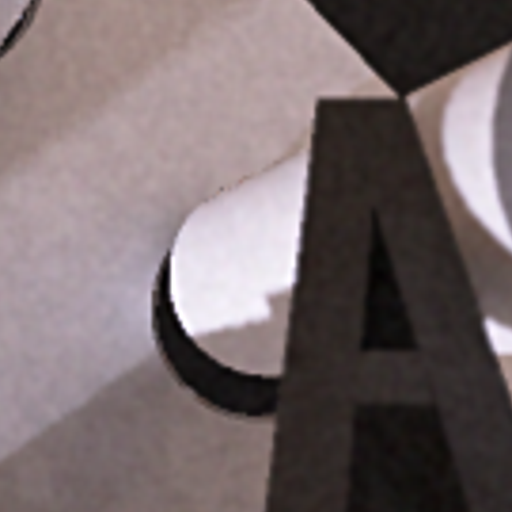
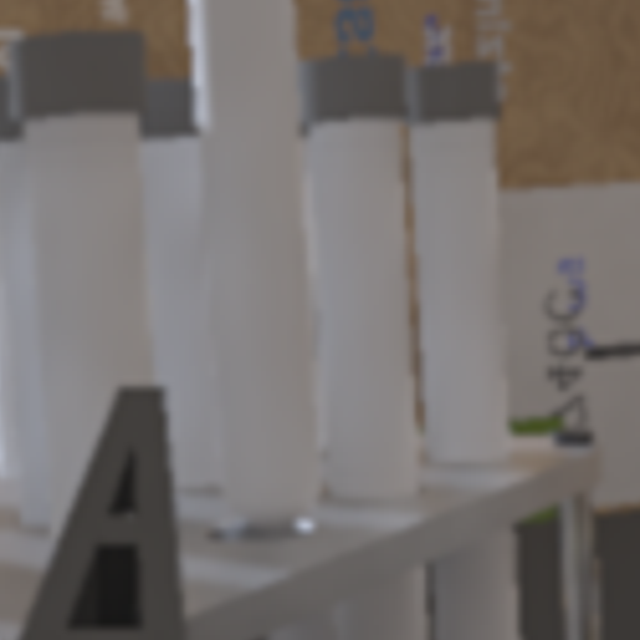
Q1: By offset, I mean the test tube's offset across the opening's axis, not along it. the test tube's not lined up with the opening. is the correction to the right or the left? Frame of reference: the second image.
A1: to the left
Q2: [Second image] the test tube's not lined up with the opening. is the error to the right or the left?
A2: to the right
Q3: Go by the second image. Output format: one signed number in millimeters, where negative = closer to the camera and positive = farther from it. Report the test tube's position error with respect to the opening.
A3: 1.0
